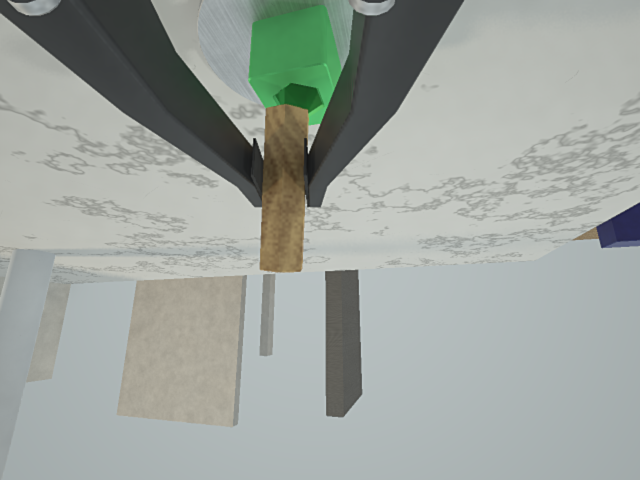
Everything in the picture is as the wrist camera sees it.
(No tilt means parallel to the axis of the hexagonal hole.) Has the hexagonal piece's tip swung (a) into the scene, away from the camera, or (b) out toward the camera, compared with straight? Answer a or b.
b
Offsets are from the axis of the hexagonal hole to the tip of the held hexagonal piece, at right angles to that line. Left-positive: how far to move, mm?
-4 mm
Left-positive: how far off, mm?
4 mm
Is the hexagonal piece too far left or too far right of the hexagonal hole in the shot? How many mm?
Left, 4 mm
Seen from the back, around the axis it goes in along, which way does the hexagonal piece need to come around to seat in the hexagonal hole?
Counterclockwise
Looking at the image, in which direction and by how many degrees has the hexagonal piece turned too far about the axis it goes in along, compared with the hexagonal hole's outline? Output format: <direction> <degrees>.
clockwise 15
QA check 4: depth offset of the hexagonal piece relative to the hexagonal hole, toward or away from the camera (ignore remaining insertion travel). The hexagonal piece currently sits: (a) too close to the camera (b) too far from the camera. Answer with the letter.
a
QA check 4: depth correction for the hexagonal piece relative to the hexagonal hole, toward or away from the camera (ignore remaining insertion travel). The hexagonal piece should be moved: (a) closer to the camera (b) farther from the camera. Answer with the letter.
b
